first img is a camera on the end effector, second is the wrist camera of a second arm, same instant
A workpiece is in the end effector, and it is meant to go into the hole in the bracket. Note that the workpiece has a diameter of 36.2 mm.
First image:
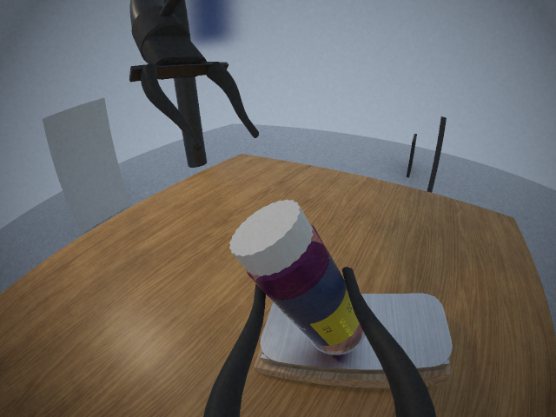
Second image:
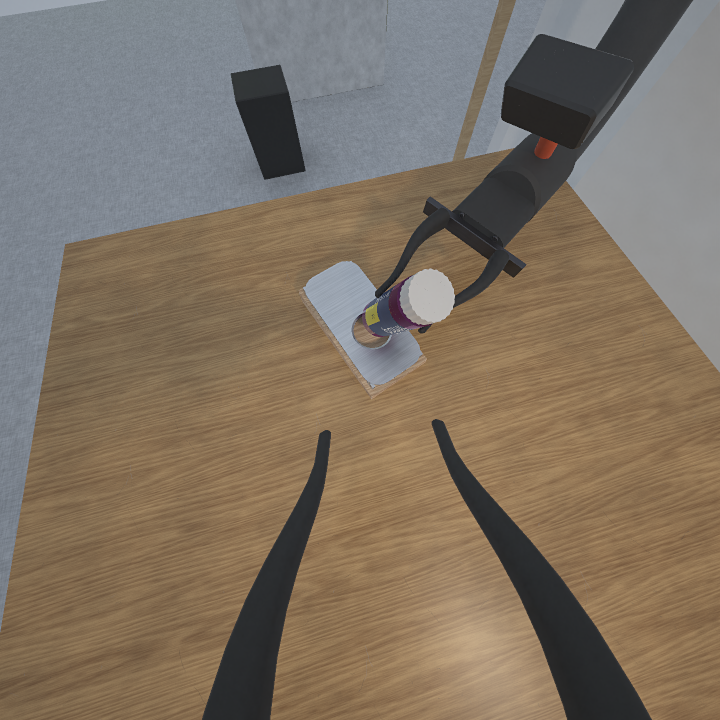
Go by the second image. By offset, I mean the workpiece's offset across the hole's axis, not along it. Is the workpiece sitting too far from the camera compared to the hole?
Yes
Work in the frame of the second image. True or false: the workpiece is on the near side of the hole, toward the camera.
False
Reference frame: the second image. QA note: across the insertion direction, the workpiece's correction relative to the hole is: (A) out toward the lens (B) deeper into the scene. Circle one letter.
A
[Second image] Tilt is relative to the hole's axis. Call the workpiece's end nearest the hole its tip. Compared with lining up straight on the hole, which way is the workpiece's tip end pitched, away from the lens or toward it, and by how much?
Away from the lens, 11°
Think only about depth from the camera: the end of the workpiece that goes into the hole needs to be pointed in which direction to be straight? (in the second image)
Toward the camera
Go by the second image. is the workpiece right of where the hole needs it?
yes
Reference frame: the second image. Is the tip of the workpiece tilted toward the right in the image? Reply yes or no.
no
